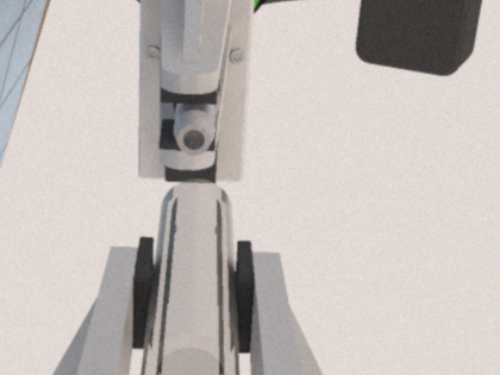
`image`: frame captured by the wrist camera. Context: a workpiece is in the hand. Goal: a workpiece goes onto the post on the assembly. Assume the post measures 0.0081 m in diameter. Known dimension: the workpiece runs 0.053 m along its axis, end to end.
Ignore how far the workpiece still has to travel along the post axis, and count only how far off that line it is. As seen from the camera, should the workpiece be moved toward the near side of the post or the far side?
near
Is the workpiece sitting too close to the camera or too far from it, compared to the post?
Too far
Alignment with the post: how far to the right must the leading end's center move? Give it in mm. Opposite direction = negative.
-1.1
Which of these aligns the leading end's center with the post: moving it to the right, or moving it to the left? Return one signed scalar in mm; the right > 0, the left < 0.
-1.1
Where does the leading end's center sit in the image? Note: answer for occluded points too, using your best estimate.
(196, 212)
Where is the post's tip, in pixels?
(193, 139)
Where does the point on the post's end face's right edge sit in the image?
(210, 140)
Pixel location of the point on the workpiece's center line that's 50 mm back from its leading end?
(190, 366)
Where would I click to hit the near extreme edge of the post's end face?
(194, 123)
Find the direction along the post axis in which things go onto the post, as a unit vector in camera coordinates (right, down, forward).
[0.03, -0.43, 0.90]
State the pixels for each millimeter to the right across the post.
5.3
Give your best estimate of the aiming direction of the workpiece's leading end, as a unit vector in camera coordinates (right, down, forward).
[0.03, -0.43, 0.90]
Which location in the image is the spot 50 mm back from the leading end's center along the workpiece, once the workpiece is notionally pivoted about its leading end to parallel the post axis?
(190, 366)
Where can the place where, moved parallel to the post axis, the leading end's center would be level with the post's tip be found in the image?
(198, 163)
